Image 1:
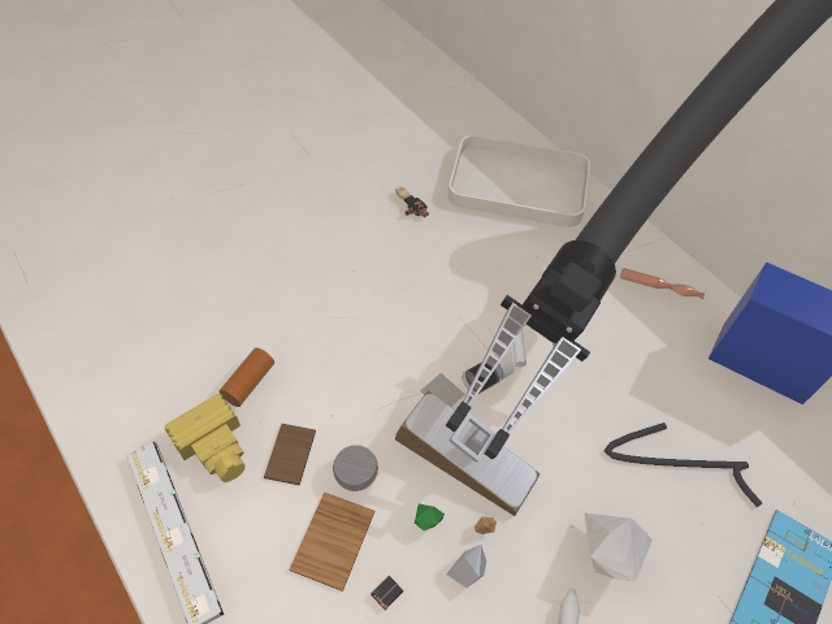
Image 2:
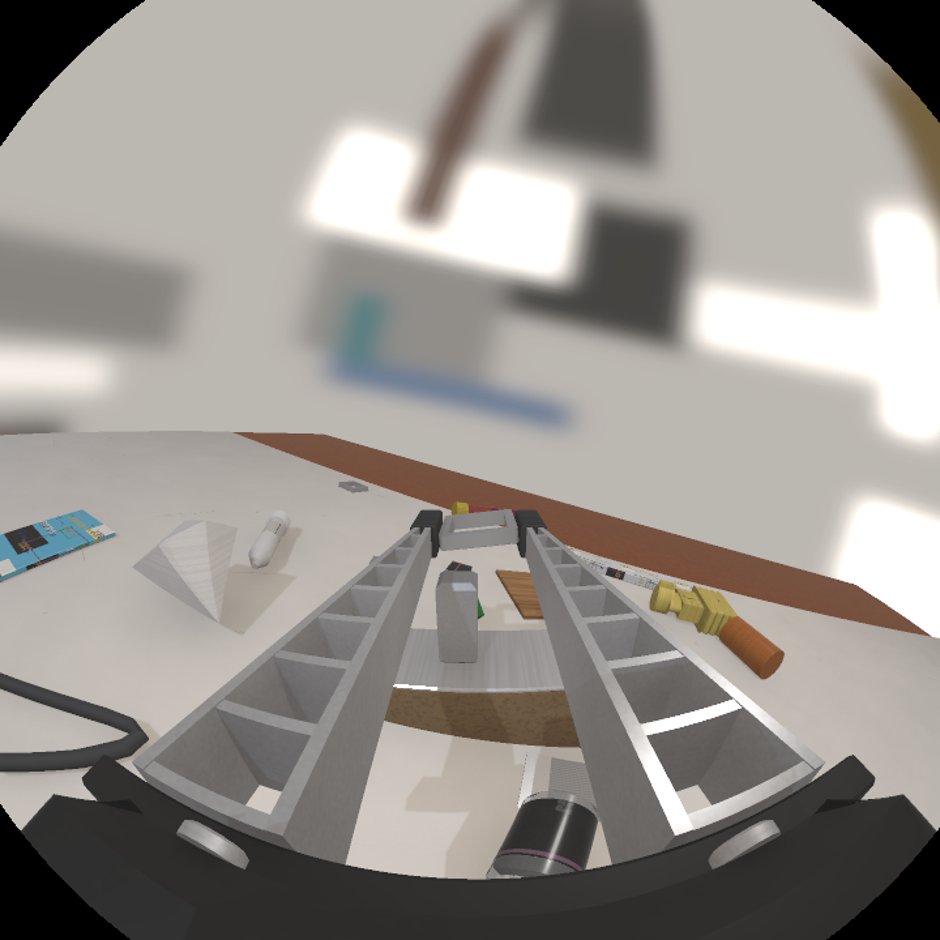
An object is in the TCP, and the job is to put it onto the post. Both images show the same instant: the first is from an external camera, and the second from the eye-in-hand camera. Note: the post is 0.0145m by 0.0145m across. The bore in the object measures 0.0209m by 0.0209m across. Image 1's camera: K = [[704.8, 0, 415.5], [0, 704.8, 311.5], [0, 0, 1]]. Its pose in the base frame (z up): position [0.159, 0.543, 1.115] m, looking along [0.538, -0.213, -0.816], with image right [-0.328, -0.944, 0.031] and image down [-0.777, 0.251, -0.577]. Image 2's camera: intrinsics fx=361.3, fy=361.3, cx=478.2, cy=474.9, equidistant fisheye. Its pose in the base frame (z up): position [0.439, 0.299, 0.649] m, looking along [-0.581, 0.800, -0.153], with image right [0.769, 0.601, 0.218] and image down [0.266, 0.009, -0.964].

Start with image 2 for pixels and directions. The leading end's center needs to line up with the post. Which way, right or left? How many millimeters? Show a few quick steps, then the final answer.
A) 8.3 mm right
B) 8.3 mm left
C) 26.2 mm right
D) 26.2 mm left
Leading end at (479, 535), post at (457, 576)
Gap along the axis ≈ 11.7 mm
Pushed straight on, it lands at (479, 563)
Its miss has a component of 22.1 px right
Scale that way ≈ 2.66 px/mm
Offset = 22.1 / 2.66 = 8.3 mm
=> B
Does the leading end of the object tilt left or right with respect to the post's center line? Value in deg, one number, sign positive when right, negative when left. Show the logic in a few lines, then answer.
Leading end at (479, 535)
10 mm back along its center line: (476, 510)
If it were straight, that would be at (479, 510)
The difference has a component of 2.9 px left
At about 2.66 px/mm, that's 2.9 / 2.66 = 1.1 mm
Its tail end leans asin(1.1 / 10) = 6° that way, so its leading end points right
=> 6
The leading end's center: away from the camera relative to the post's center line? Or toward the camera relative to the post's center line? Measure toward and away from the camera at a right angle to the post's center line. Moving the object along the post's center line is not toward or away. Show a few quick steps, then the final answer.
Image 2: leading end at (479, 535), post at (457, 576)
Image 1: leading end at (471, 438), post at (483, 436)
Let g be the gap along the axis, d the offset away from image 2's camera, and s the offset to the right in image 2
s ≈ 8.3 mm
In image 2 it looks 15.7 mm out along the axis: 0.91 g + 0.42 d - 0.01 s = 15.7
In image 1 it looks -7.7 mm out along the axis: 0.43 g - 0.89 d - 0.17 s = -7.7
Solving: g = 11.5 mm, d = 12.6 mm
=> away
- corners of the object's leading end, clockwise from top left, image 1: (466, 414), (493, 435), (476, 463), (448, 440)
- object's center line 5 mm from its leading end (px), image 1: (473, 436)
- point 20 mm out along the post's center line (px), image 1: (490, 428)
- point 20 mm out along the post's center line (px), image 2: (456, 523)
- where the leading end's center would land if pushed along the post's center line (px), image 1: (467, 442)
